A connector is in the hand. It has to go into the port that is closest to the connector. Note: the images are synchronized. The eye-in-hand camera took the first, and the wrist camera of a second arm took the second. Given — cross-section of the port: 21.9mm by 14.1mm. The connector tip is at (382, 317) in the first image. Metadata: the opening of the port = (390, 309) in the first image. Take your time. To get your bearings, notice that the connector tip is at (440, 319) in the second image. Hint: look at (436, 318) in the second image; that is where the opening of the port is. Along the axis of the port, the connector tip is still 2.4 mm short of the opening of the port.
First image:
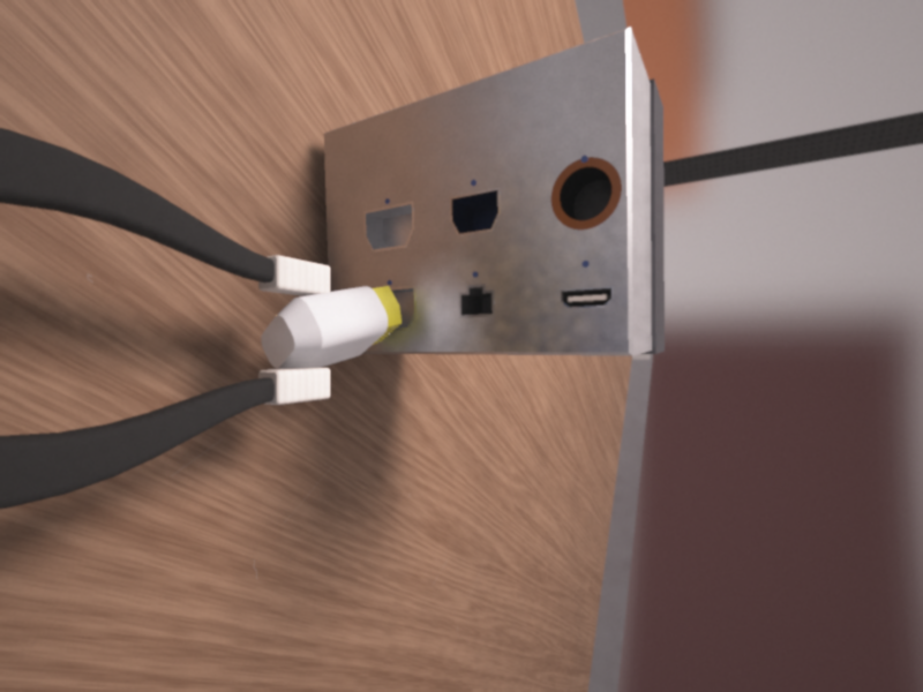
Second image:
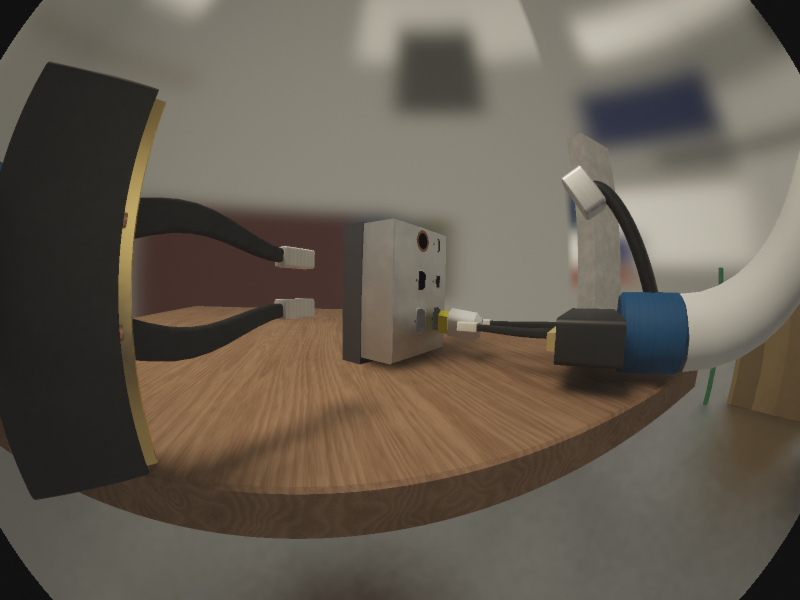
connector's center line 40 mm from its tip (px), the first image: (284, 340)
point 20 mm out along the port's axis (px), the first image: (352, 307)
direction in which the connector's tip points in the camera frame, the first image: [0.60, -0.23, 0.76]
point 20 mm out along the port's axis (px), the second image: (454, 319)
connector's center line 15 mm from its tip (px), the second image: (454, 322)
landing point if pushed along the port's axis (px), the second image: (438, 319)
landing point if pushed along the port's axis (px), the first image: (386, 317)

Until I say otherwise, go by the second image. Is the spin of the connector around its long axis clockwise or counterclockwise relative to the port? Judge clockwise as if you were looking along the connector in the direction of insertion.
counterclockwise

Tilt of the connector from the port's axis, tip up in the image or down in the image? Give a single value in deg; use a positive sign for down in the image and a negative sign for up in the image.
-6

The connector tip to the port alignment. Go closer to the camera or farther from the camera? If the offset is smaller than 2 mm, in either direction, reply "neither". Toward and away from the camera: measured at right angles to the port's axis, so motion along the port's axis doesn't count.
closer

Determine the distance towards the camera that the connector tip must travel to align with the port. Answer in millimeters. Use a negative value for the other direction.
3.1

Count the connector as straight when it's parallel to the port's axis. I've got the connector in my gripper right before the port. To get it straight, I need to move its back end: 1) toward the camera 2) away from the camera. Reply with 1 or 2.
1
